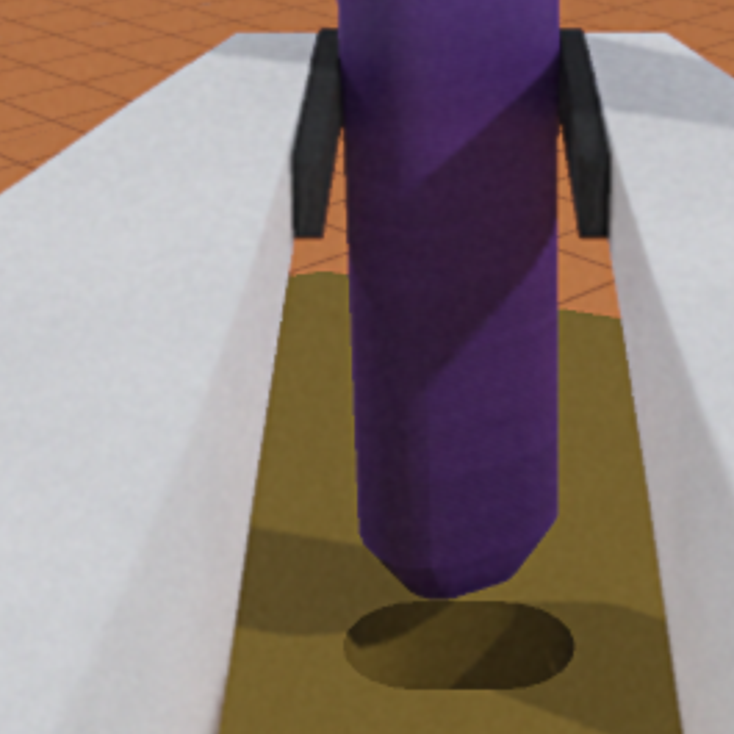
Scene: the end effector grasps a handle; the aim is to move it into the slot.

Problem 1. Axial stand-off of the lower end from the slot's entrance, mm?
3.4 mm
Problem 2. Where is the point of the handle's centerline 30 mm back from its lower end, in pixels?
(452, 151)
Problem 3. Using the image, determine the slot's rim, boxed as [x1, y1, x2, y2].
[344, 601, 574, 690]
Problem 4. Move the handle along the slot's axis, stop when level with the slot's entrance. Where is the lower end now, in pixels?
(460, 614)
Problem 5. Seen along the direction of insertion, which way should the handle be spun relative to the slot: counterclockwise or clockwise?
It should be spun clockwise.
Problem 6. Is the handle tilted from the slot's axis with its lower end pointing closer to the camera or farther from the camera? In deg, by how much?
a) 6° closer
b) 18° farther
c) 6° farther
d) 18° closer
c
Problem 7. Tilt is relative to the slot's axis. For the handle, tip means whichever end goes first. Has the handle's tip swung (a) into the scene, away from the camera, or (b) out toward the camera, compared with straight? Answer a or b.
a
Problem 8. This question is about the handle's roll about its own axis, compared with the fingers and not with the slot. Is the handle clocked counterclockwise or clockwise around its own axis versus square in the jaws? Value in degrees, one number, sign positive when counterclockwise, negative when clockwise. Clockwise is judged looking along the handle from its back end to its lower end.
25
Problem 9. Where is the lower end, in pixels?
(460, 568)
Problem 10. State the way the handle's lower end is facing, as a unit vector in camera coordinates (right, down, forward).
[0.02, 0.94, 0.33]
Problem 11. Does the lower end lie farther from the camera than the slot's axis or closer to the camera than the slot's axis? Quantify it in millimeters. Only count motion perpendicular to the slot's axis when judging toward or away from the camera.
farther, 3.4 mm
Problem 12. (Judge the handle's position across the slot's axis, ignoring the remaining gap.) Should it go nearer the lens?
Yes
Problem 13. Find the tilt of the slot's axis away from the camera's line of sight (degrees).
58°
